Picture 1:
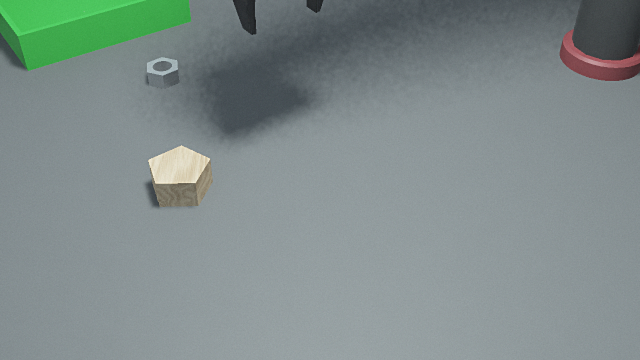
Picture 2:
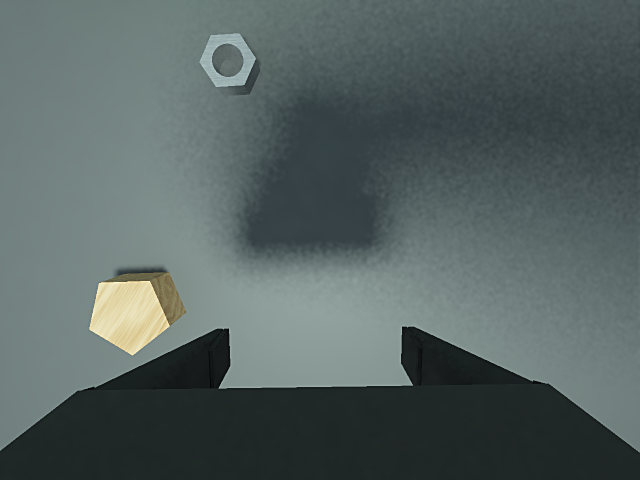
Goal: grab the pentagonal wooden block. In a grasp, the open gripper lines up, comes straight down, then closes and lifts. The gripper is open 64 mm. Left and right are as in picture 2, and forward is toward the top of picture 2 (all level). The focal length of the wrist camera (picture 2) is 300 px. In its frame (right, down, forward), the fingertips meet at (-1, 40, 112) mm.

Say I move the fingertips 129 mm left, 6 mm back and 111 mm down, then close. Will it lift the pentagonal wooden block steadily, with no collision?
Yes.
